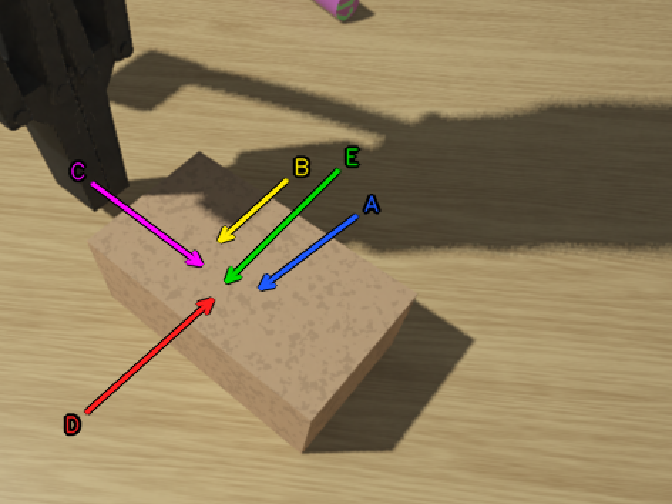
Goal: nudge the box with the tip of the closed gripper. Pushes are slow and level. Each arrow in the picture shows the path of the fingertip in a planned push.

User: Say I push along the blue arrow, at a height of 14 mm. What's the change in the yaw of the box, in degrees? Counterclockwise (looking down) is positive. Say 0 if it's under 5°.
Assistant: 0

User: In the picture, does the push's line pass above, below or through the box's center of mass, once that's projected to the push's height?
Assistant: Through it

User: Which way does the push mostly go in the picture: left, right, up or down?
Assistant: left
